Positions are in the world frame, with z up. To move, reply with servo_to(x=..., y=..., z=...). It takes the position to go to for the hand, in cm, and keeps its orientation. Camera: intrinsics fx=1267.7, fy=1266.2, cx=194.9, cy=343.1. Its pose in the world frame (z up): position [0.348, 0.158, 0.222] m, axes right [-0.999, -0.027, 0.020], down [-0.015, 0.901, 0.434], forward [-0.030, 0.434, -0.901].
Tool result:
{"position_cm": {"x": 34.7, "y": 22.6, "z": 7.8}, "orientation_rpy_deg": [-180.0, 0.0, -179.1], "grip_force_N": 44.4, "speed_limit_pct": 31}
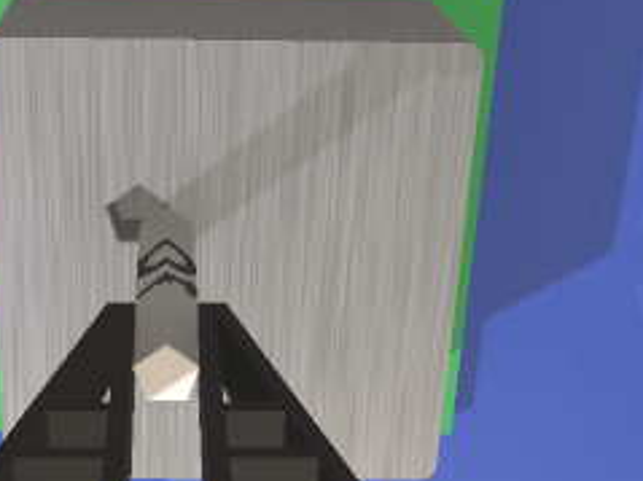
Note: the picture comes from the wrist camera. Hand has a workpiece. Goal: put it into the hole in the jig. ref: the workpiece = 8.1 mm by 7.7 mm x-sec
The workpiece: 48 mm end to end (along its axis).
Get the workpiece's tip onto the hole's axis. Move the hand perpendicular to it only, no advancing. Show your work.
Now at {"x": 34.7, "y": 22.6, "z": 7.8}
Move by {"x": 0.4, "y": -0.2, "z": 0.0}
x: 34.7 + 0.4 = 35.1
y: 22.6 - 0.2 = 22.4
z: 7.8 + 0.0 = 7.8
So: servo_to(x=35.1, y=22.4, z=7.8)

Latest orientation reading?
[-180.0, 0.0, -179.1]

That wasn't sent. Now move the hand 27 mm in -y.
servo_to(x=34.7, y=19.9, z=7.8)
